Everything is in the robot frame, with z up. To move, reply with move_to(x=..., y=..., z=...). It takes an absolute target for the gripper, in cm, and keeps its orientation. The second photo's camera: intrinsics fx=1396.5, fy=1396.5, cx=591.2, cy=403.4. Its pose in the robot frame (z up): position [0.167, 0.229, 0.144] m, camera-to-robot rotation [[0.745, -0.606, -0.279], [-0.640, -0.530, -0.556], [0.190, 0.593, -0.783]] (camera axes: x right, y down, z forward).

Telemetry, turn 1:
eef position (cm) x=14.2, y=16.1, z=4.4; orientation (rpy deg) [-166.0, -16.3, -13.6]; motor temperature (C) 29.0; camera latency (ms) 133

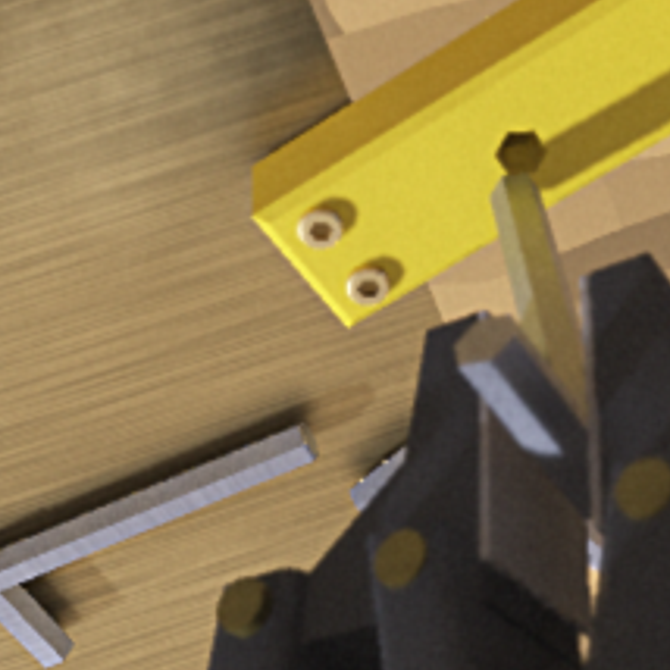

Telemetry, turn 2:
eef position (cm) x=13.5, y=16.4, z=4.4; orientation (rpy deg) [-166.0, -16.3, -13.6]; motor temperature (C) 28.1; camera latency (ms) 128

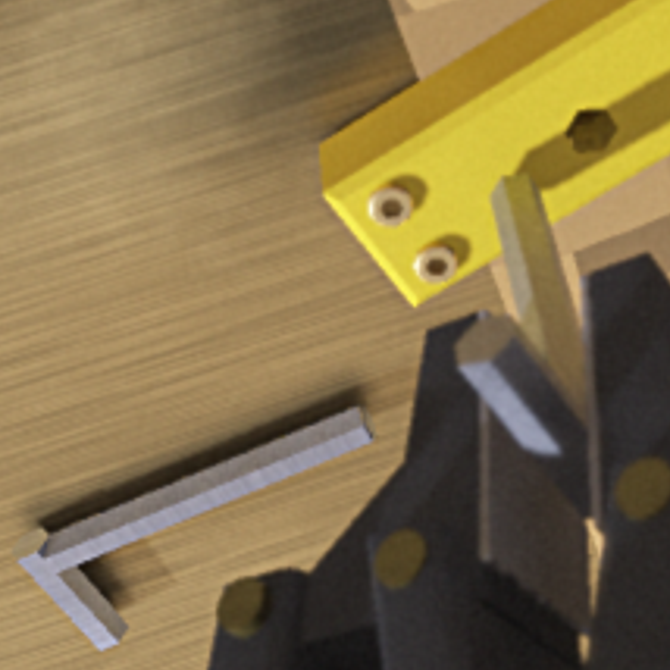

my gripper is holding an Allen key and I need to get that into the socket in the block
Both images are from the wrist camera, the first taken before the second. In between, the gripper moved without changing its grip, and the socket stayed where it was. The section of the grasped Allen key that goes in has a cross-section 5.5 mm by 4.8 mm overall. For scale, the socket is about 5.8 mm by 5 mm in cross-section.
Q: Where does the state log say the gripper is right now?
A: x=13.5, y=16.4, z=4.4

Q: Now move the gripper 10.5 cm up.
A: move_to(x=13.5, y=16.4, z=14.9)
